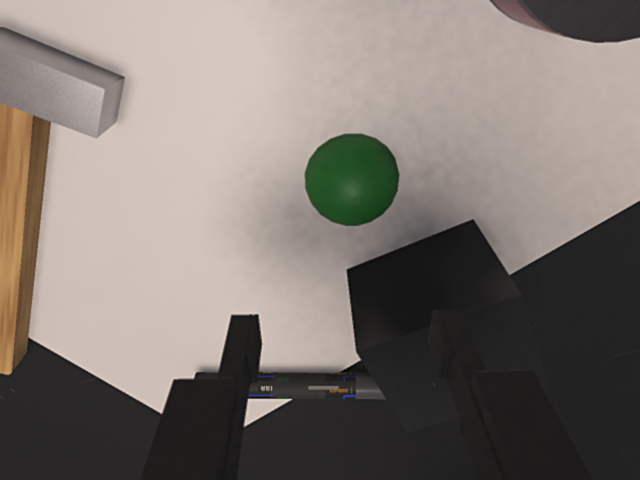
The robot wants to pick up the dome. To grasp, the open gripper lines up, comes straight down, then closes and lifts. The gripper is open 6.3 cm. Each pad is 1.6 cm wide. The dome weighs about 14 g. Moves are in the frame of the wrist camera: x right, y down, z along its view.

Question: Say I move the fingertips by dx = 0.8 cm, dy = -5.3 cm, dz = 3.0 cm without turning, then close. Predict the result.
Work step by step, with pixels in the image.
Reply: Open fingertips: (287, 196) and (429, 193)
Their height above the table: 1.5 cm
Way in: clear.
The fingers overlap it by 0.7 cm from their tips.
They meet a corner or a slope.
That's too steep for friction to hold.
Answer: It slips out of the fingers as they lift.
